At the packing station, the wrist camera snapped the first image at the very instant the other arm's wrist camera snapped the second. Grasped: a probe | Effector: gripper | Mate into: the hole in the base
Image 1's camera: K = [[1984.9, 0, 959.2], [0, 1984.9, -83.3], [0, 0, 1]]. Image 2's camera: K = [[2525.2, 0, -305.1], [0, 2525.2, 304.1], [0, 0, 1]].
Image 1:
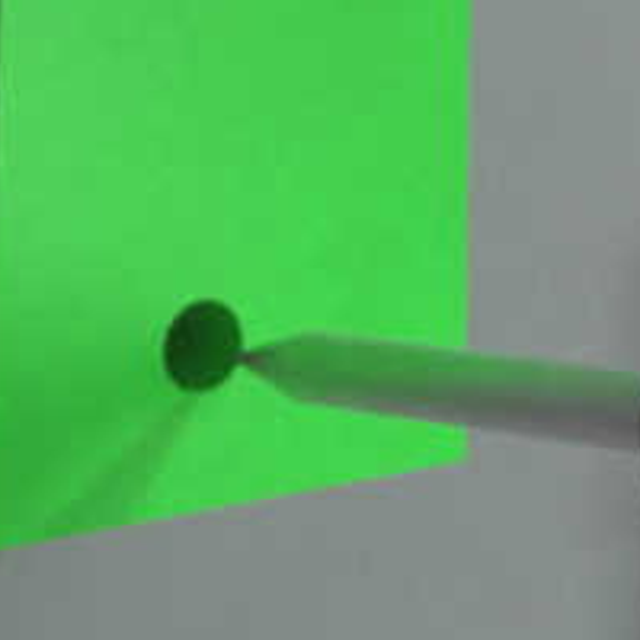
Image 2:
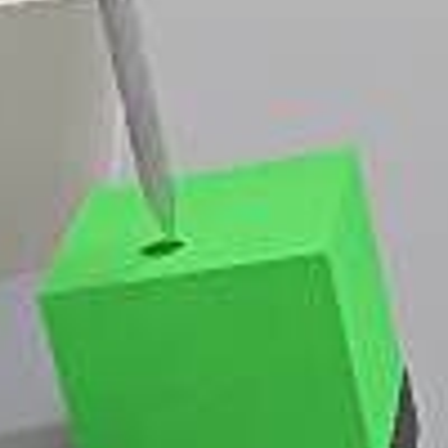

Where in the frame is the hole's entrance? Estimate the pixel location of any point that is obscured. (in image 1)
(203, 346)
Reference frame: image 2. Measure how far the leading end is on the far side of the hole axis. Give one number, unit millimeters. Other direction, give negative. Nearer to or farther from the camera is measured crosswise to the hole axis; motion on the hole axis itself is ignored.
-1.1
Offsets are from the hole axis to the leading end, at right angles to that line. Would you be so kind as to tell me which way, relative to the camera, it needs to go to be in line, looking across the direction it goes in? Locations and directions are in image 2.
Away from the camera
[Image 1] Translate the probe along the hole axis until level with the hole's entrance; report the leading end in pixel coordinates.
(226, 356)
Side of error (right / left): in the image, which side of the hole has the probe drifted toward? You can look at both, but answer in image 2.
Right
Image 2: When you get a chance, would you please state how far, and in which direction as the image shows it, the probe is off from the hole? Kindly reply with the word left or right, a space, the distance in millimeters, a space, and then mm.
right 1.4 mm
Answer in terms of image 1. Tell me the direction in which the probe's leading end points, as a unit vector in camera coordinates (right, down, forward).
[-0.85, 0.03, 0.52]
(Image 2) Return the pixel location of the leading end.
(171, 240)
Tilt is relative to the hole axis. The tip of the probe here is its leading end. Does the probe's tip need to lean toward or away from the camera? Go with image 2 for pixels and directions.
It needs to lean toward the camera.
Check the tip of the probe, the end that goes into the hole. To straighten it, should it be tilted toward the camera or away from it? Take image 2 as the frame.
Toward the camera
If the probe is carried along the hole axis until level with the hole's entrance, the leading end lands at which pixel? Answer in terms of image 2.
(173, 248)
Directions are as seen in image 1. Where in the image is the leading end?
(238, 357)
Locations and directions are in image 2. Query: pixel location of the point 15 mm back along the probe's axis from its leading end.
(144, 125)
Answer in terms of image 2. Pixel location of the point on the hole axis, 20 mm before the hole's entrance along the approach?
(123, 93)
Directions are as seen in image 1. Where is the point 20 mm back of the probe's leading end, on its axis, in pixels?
(481, 390)
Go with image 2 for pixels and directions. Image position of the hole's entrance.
(161, 248)
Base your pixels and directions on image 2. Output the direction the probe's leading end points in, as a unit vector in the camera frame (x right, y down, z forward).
[0.27, 0.89, 0.36]
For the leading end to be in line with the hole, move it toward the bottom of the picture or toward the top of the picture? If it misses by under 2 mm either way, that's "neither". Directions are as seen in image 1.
neither
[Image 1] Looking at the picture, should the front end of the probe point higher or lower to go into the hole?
lower
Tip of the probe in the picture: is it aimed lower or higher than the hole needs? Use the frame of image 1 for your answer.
higher
